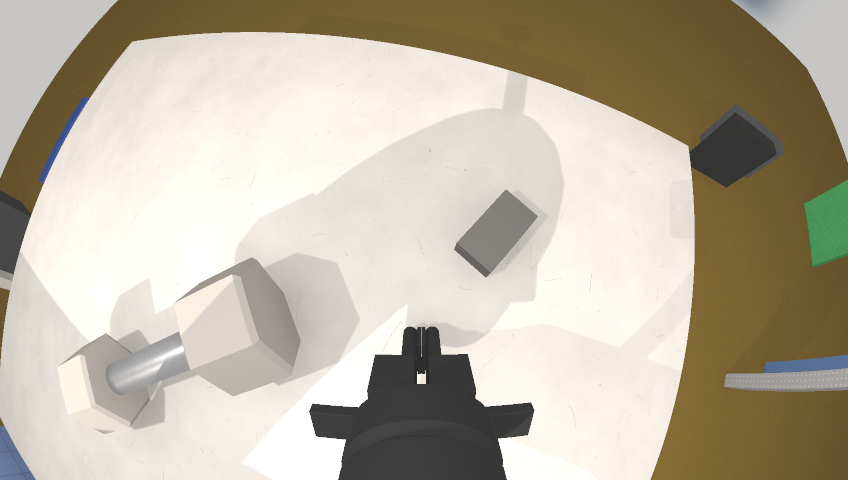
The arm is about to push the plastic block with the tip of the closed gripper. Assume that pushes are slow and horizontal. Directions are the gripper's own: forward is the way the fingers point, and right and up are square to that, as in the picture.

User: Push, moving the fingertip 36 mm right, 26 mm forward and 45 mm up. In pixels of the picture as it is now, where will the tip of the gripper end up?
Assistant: [480, 254]

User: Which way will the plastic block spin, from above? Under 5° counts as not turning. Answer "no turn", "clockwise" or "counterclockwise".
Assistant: no turn
